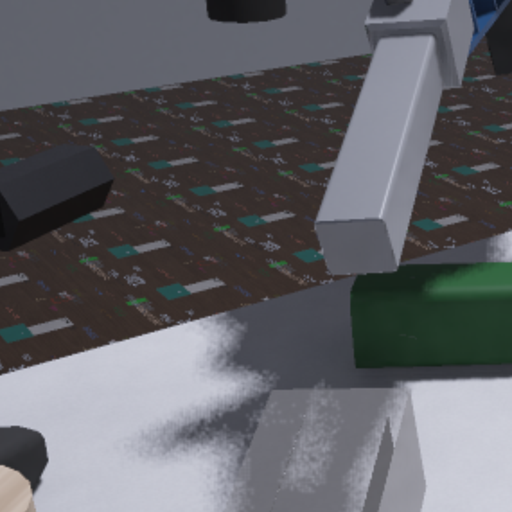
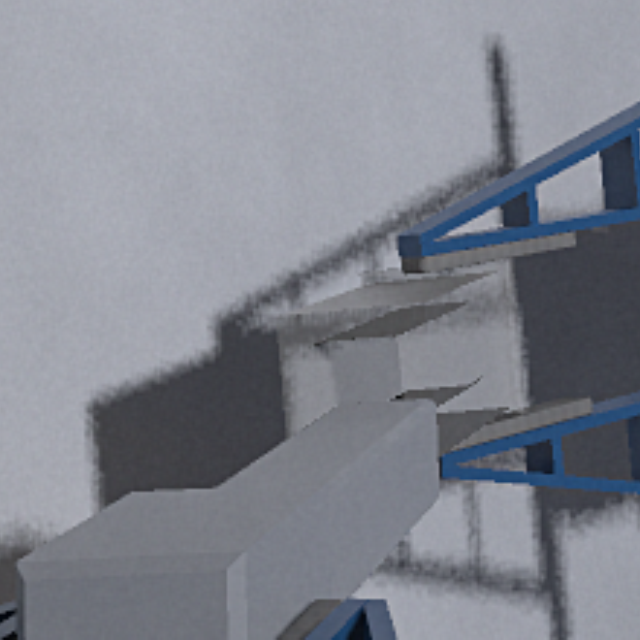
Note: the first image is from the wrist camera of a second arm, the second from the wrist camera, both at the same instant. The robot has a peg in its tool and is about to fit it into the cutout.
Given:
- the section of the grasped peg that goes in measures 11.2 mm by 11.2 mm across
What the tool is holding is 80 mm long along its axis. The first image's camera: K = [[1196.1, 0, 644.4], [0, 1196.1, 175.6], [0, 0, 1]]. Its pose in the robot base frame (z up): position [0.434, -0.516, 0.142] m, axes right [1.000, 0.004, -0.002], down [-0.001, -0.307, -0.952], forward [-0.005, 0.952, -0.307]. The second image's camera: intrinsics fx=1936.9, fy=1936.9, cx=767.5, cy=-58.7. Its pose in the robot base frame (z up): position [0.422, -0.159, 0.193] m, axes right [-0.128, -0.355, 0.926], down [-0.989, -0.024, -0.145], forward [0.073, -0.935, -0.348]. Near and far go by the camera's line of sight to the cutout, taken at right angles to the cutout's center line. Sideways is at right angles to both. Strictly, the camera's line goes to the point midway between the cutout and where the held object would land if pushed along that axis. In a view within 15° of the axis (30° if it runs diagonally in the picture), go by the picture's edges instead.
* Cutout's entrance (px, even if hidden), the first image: (351, 439)
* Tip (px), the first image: (355, 248)
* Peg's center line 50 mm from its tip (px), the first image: (407, 74)
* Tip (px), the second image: (387, 452)
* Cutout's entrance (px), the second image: (356, 387)
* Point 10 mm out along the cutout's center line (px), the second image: (328, 401)
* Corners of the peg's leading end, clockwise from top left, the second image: (333, 403), (436, 397), (440, 503), (337, 508)
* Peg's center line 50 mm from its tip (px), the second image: (255, 567)
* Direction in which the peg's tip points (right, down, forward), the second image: [0.02, 0.07, 1.00]
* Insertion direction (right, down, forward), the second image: [0.13, 0.06, 0.99]
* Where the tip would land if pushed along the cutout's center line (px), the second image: (461, 405)
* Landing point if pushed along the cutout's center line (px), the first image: (312, 368)
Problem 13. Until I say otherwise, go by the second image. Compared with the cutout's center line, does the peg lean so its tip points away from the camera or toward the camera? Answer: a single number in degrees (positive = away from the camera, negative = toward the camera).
5.8
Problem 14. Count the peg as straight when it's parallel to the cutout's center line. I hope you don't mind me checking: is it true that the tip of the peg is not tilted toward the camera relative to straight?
Yes
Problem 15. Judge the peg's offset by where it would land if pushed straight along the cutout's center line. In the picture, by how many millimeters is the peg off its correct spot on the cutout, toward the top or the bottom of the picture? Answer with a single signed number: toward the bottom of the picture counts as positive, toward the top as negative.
+8 mm
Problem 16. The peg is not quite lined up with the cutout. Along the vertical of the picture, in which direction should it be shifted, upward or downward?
Upward
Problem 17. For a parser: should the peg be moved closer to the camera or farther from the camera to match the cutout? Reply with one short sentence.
It should be moved farther from the camera.
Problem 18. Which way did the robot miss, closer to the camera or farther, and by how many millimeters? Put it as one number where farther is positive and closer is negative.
-11 mm
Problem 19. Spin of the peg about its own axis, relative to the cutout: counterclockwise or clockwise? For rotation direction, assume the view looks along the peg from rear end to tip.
Clockwise
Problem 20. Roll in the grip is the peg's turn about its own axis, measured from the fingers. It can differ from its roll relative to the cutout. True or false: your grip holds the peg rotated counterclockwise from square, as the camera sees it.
True
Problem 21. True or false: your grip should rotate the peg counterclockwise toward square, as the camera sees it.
False
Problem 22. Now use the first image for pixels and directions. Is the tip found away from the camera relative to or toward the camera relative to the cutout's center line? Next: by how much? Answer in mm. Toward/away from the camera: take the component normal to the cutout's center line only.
Toward, 11 mm
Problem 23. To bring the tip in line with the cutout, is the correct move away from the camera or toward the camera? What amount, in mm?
Away, 11 mm
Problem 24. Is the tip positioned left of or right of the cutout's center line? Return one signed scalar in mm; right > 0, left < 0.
-8
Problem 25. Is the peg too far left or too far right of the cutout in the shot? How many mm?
Left, 8 mm
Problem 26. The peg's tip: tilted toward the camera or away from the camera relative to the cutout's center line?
Away
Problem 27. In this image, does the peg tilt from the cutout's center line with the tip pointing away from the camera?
Yes
